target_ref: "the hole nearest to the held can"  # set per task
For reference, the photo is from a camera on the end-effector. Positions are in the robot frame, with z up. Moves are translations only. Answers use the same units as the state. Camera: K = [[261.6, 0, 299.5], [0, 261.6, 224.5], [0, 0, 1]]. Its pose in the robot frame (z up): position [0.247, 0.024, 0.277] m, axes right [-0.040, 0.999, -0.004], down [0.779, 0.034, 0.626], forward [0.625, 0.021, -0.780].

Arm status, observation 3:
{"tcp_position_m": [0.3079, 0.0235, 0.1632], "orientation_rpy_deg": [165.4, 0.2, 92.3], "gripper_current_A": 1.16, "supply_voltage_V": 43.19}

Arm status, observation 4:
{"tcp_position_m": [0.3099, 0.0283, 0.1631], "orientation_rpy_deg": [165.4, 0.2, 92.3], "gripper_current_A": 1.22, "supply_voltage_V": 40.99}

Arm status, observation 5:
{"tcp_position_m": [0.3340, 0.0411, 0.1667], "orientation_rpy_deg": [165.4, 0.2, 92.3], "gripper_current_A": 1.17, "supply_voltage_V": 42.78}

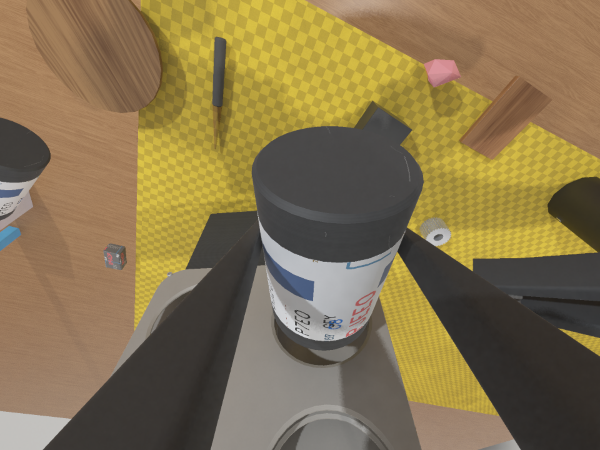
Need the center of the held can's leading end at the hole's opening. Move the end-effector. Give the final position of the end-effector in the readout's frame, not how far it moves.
[0.3509, 0.0426, 0.1667]
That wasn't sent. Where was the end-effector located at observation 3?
[0.3079, 0.0235, 0.1632]
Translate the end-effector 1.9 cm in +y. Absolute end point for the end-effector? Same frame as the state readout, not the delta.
[0.3340, 0.0601, 0.1667]
